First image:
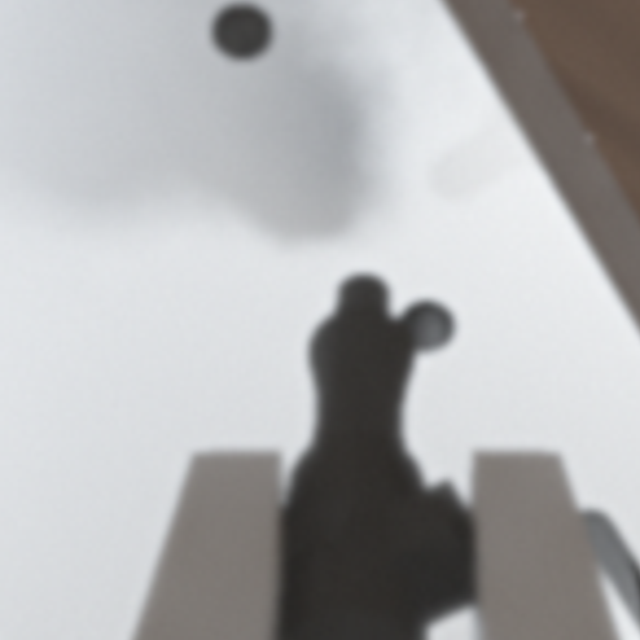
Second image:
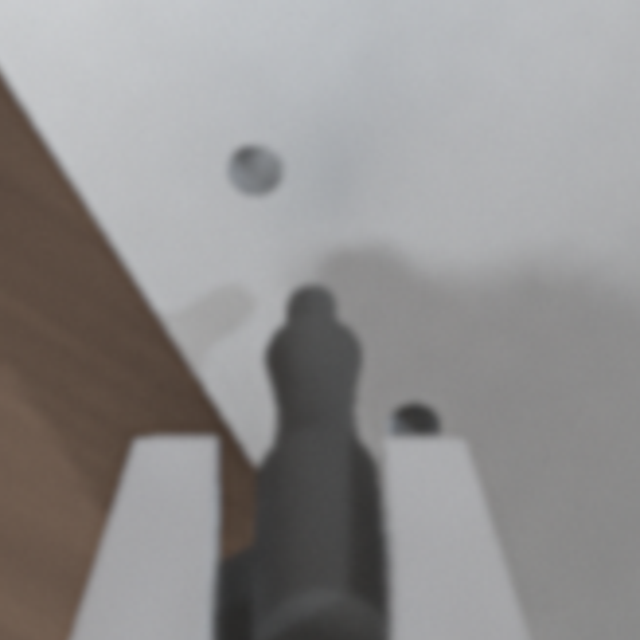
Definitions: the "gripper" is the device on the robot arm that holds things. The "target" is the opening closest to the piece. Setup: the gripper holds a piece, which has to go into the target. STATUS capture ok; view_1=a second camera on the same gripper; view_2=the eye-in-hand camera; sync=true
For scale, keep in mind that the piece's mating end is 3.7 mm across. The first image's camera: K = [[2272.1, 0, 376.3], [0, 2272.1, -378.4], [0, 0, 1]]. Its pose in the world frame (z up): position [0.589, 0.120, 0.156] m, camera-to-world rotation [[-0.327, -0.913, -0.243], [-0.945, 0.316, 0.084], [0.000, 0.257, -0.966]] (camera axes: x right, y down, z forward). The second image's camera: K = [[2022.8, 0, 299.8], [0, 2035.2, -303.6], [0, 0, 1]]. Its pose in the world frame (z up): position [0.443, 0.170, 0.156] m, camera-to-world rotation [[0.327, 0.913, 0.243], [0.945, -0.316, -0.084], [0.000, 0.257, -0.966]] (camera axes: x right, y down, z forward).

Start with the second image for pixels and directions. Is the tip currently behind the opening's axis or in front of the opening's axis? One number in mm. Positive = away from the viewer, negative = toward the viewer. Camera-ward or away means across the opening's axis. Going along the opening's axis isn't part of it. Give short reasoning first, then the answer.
The second image: tip at (311, 306), opening at (255, 170)
The first image: tip at (364, 295), opening at (426, 326)
Let g be the gap along the axis, d the offset away from the second image's camera, and s the offset to the right in the second image
s ≈ 4.2 mm
In the second image it looks 9.1 mm out along the axis: 0.47 g + 0.88 d - 0.03 s = 9.1
In the first image it looks -2.0 mm out along the axis: 0.53 g - 0.85 d - 0.05 s = -2.0
Solving: g = 7.2 mm, d = 6.6 mm
Answer: 6.6

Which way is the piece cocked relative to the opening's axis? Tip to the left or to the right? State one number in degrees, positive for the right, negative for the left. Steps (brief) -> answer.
Tip at (311, 306)
30 mm back along its center line: (322, 600)
If it were straight, that would be at (314, 600)
The difference has a component of 7.9 px to the right
At about 17.84 px/mm, that's 7.9 / 17.84 = 0.4 mm
Its rear end leans asin(0.4 / 30) = 1° that way, so its tip points to the left
Answer: -1
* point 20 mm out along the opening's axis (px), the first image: (433, 518)
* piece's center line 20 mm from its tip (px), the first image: (356, 496)
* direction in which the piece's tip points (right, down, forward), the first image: [0.01, -0.26, 0.97]
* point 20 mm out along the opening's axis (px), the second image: (248, 323)
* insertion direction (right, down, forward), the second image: [0.00, -0.26, 0.97]
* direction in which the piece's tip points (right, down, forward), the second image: [-0.01, -0.26, 0.97]
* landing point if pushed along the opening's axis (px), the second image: (311, 252)
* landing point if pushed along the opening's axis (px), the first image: (364, 236)

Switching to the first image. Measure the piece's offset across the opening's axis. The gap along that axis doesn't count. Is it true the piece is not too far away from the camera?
Yes

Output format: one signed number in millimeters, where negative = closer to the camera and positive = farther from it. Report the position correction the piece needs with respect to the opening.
6.7
